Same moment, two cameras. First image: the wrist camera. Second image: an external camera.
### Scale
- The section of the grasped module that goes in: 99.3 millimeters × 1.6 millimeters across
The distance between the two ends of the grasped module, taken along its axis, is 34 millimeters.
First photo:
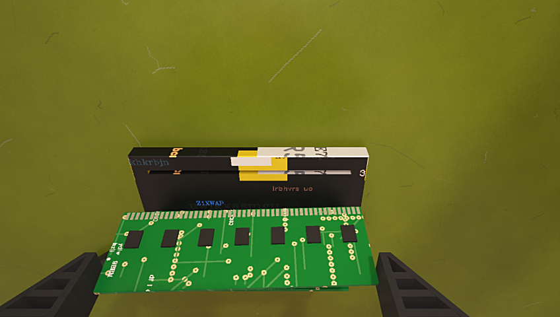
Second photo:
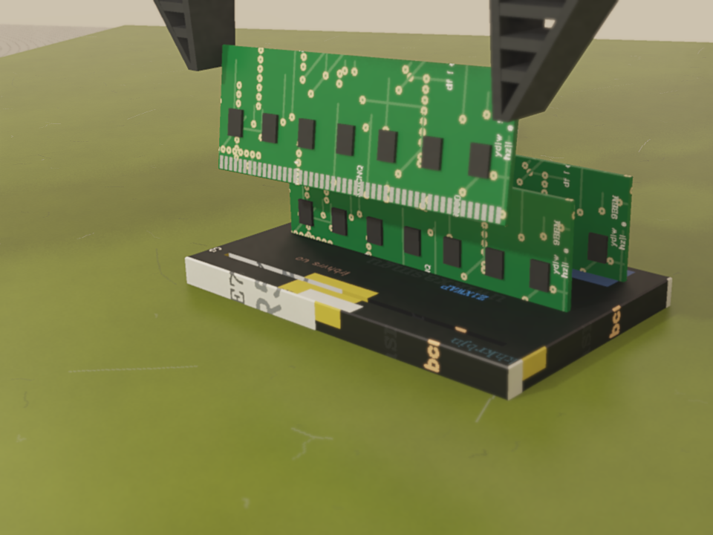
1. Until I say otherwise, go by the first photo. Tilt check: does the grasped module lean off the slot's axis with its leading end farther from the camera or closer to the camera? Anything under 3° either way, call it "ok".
closer
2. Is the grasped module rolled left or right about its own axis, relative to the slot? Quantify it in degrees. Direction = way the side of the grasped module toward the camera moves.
0°
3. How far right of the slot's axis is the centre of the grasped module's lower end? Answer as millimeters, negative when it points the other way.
0.0
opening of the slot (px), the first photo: (249, 172)
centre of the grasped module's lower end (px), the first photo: (243, 210)
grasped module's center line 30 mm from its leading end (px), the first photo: (238, 277)
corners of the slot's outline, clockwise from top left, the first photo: (152, 170), (347, 170), (346, 173), (152, 173)
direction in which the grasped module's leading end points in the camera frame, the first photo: [-0.03, -0.68, 0.73]
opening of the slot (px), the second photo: (350, 294)
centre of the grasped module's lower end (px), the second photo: (346, 194)
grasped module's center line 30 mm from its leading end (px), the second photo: (354, 74)
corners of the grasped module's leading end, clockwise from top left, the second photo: (224, 170), (228, 170), (499, 223), (495, 224)
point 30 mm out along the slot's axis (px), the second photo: (346, 183)
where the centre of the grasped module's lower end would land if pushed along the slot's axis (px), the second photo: (350, 294)
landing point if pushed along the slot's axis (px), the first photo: (249, 172)
